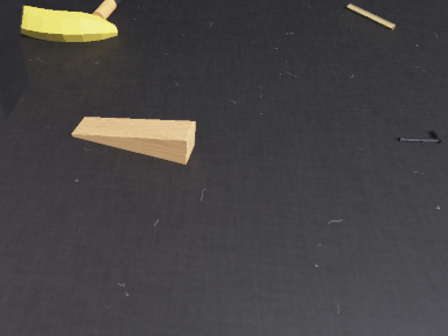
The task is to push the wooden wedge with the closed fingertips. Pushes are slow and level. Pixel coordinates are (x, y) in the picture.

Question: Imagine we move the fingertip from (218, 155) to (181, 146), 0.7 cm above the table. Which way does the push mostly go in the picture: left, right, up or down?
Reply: left

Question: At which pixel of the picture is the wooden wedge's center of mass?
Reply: (146, 136)

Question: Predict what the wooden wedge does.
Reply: It slides along with almost no turn.
